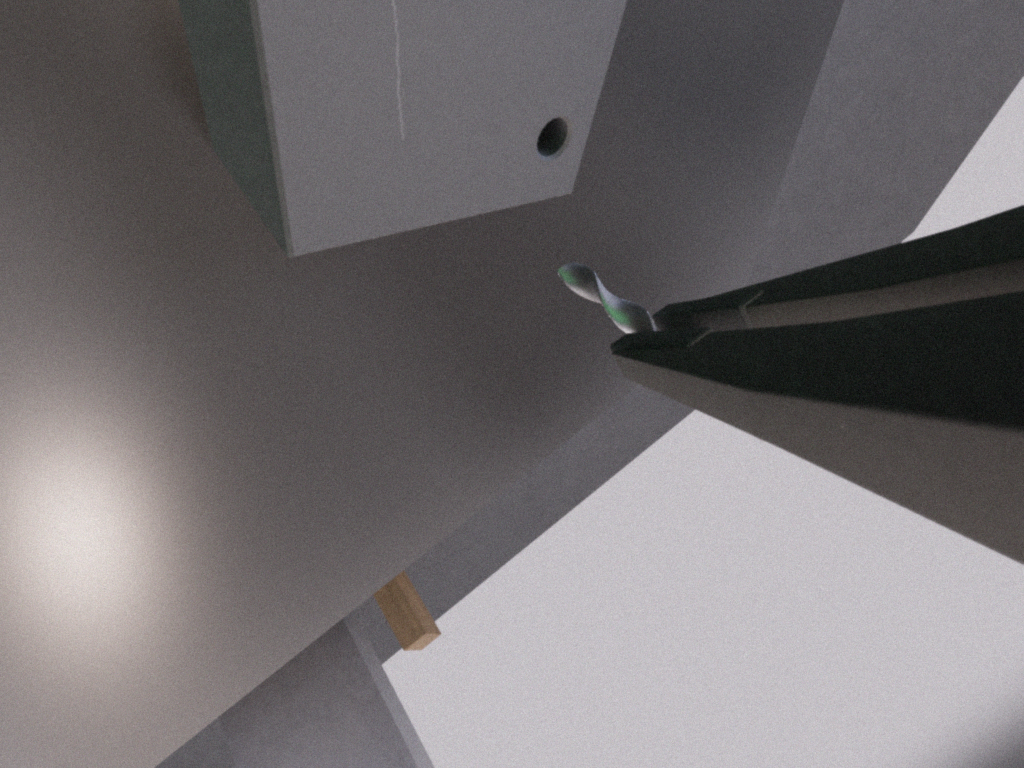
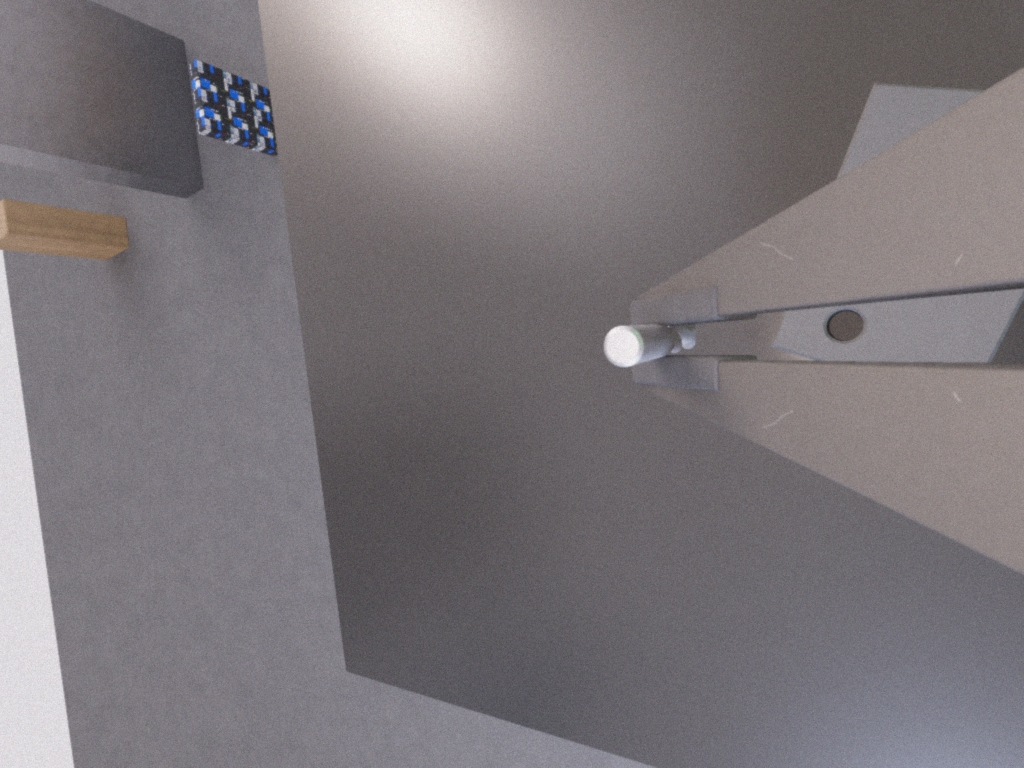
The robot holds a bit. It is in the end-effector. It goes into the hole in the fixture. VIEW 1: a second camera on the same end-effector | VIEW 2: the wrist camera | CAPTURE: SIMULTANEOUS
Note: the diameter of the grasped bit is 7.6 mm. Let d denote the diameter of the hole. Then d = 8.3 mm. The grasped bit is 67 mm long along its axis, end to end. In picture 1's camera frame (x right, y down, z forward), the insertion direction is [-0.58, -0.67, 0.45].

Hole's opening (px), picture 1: (554, 139)
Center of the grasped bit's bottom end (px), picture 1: (567, 268)
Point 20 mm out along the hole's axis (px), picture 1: (618, 186)
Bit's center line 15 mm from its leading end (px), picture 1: (605, 297)
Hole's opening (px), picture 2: (844, 325)
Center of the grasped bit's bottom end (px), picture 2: (688, 335)
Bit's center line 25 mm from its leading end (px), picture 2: (670, 338)
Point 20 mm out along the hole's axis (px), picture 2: (842, 324)
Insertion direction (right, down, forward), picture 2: [0.55, -0.08, 0.83]
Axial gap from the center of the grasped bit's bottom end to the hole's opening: 2 mm
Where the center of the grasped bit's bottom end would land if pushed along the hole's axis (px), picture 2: (690, 335)
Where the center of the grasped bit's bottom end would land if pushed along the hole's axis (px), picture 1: (562, 263)
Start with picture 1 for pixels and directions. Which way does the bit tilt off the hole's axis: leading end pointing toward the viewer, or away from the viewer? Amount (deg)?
3° away
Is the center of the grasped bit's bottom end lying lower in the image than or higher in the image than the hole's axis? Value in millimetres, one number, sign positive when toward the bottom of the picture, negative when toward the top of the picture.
21
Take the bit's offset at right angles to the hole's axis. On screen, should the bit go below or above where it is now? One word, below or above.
above
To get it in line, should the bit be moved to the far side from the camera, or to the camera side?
To the camera side, 33 mm.
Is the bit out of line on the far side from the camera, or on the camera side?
On the far side from the camera, 33 mm.
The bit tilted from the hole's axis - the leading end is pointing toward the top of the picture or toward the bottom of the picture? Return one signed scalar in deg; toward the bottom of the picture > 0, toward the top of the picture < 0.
4
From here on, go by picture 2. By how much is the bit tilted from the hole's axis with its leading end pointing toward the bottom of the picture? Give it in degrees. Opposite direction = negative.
-1
